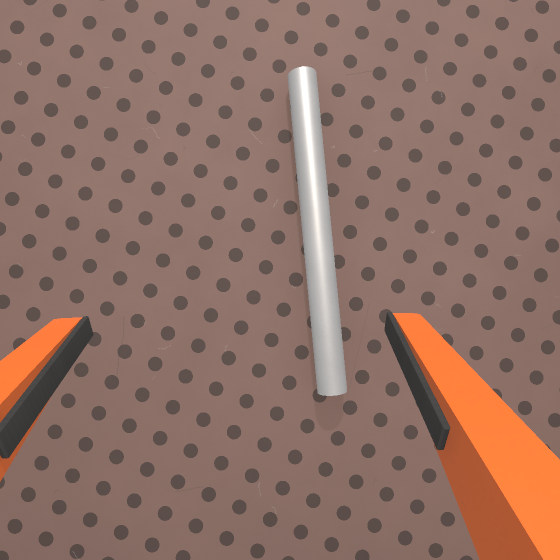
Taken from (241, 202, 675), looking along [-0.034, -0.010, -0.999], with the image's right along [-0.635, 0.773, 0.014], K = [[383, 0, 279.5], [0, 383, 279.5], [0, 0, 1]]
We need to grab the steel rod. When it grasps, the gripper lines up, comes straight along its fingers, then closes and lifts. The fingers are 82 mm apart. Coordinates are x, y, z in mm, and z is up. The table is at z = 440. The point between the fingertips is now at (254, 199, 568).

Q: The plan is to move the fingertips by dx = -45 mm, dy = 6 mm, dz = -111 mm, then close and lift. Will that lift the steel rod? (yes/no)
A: no
